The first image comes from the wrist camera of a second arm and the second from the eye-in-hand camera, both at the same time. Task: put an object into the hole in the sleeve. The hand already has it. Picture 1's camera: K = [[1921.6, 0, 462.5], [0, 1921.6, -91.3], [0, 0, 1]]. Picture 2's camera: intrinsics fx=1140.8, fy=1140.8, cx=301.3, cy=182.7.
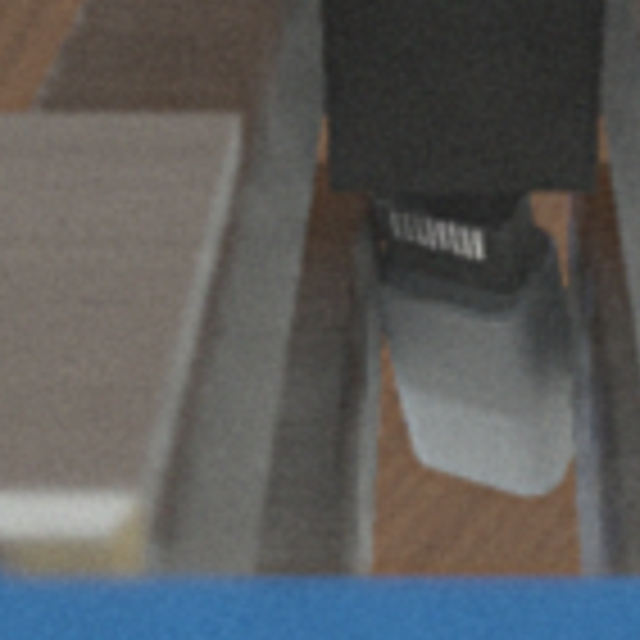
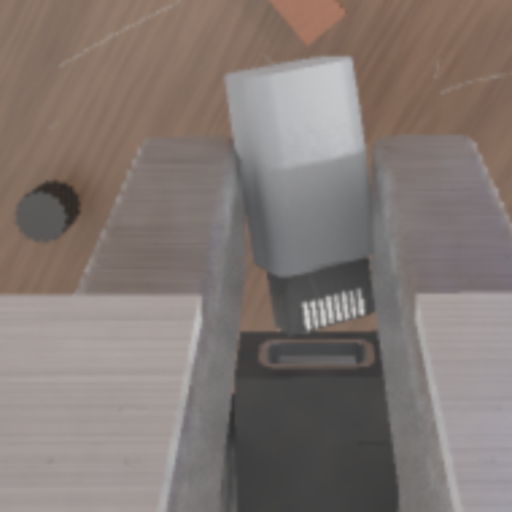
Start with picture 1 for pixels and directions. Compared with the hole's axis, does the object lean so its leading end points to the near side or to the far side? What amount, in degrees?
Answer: near side, 5°

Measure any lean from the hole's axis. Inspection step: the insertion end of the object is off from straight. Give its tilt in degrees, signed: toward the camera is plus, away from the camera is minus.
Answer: 5°

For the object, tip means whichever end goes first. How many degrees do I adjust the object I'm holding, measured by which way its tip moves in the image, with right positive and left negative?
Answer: 8°

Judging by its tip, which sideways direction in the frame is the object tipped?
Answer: Left

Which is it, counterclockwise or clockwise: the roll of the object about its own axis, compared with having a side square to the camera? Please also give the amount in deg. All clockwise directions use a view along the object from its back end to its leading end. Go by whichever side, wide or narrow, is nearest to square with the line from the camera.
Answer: counterclockwise, 33°

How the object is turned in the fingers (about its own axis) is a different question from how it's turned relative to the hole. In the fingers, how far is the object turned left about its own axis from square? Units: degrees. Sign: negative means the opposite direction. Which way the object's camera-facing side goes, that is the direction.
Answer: 25

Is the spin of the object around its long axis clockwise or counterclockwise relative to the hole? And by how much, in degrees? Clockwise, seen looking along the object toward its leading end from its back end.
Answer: counterclockwise, 25°

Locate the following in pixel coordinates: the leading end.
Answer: x=448, y=188

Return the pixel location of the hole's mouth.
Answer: x=462, y=132

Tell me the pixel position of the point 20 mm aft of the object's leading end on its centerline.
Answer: x=480, y=339

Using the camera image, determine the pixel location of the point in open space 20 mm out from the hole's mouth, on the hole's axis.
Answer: x=462, y=305

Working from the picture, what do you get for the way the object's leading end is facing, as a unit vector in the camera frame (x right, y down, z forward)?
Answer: [-0.14, -0.78, -0.61]

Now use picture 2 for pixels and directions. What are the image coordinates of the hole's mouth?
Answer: x=316, y=353

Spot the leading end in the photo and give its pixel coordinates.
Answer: x=325, y=319

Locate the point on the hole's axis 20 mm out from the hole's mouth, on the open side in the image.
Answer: x=316, y=212

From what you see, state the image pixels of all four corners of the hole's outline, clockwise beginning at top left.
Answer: x=267, y=342, x=365, y=342, x=367, y=364, x=265, y=364

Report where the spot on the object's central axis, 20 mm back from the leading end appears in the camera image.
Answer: x=303, y=173

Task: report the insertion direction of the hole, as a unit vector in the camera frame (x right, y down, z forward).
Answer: [0.01, 0.96, 0.28]

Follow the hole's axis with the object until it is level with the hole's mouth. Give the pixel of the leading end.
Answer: x=325, y=356

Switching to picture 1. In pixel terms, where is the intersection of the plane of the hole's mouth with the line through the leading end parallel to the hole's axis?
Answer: x=448, y=140

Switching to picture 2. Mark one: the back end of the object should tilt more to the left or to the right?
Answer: right

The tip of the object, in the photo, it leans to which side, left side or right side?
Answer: right
